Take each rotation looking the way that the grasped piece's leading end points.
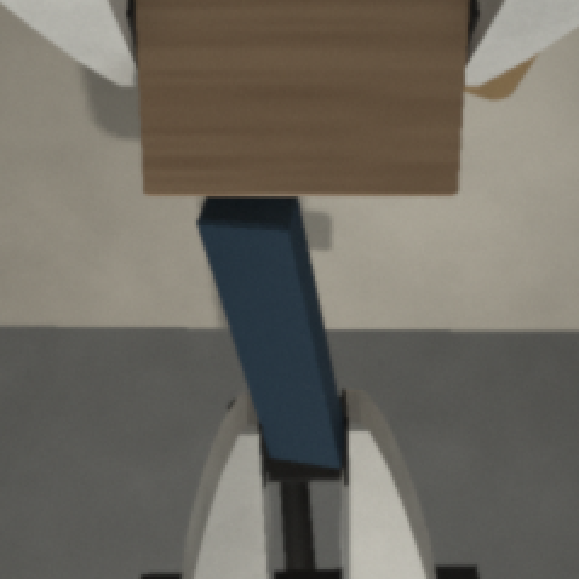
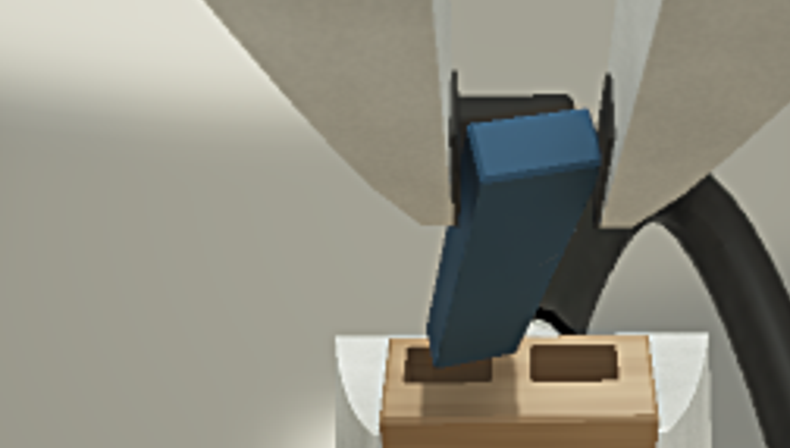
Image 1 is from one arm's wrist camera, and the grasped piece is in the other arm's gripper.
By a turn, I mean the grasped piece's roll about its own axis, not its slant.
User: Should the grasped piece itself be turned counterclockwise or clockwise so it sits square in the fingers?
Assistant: clockwise

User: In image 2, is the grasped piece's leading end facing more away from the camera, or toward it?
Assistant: away
